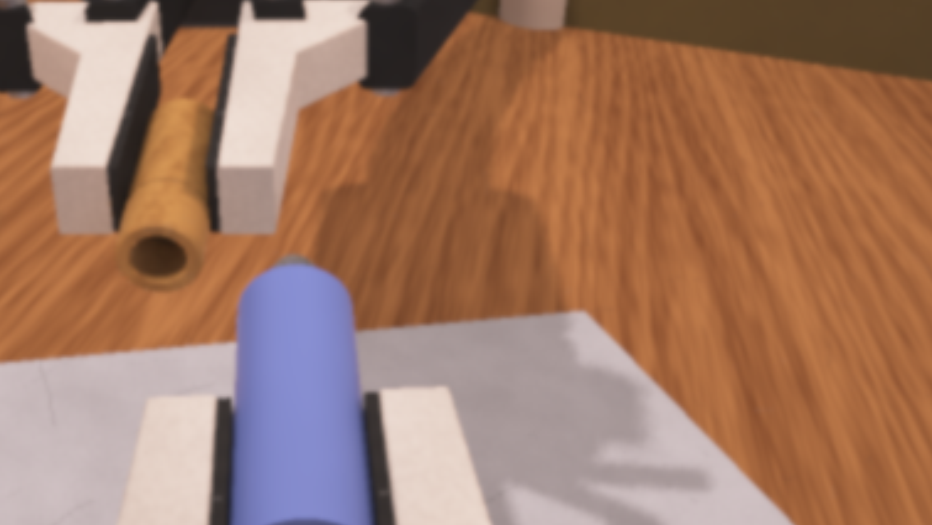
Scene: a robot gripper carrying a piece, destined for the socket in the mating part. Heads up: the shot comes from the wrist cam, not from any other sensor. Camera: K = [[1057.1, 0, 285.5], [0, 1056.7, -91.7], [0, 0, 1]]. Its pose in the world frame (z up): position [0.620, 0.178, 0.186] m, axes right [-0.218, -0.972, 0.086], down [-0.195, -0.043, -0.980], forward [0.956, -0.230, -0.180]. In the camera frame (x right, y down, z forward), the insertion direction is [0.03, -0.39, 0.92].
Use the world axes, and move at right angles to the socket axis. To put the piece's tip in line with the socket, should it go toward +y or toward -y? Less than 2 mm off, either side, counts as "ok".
+y
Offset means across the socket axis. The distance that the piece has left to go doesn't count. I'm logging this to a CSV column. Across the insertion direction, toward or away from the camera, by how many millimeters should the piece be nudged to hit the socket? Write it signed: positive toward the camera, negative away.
-2
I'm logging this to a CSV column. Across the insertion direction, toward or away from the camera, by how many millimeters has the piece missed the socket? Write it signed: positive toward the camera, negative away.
2
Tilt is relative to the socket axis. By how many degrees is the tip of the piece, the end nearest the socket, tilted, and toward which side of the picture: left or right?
3° to the left
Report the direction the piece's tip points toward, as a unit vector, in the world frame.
[0.97, -0.19, 0.17]
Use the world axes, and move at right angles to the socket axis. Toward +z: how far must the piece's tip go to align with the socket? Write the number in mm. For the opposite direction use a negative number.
-1
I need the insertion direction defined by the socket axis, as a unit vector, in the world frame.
[0.95, -0.23, 0.21]
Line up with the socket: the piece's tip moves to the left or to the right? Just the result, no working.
left
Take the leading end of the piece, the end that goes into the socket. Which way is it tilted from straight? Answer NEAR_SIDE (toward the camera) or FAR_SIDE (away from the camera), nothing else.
FAR_SIDE
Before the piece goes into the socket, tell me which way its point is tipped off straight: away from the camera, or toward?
Away
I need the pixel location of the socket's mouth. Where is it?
[158, 259]
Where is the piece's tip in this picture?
[293, 271]
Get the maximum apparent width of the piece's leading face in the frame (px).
41 px
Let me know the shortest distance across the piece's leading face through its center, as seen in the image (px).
33 px
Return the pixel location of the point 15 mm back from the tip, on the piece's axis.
[297, 382]
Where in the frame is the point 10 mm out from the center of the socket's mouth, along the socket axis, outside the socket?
[143, 331]
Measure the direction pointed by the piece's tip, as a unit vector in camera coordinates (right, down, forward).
[-0.02, -0.35, 0.94]
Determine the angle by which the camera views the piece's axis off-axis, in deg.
39°
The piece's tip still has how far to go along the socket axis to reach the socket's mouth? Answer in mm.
1 mm
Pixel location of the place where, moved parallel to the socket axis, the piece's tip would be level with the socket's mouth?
[294, 262]
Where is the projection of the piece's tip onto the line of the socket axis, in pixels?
[156, 267]
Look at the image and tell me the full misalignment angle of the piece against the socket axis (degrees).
4°
